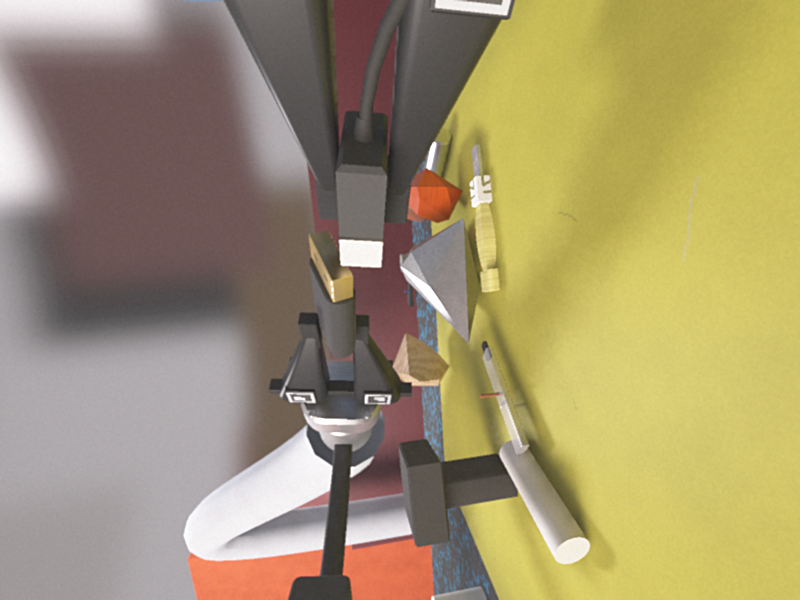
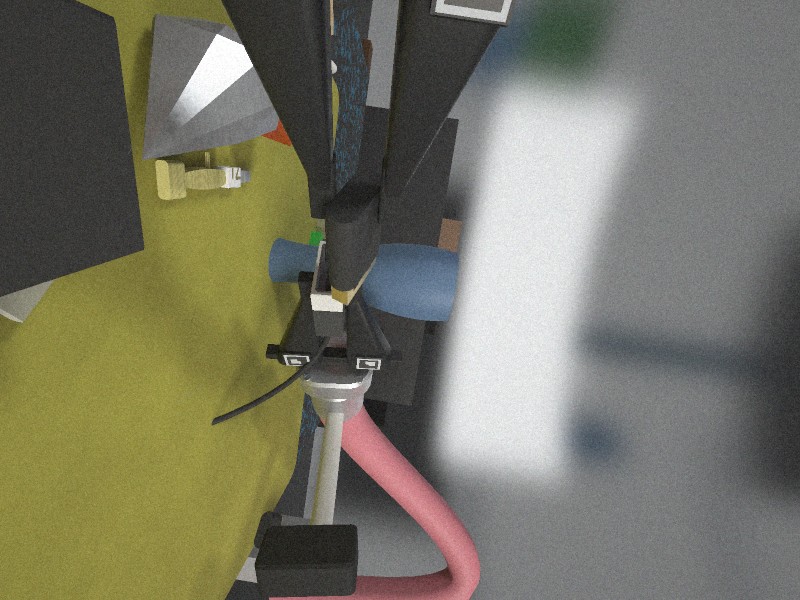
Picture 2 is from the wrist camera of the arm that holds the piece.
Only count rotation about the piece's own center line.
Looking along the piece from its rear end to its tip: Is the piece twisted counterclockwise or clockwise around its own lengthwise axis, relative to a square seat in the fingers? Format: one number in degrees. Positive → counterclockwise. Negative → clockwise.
-25.1
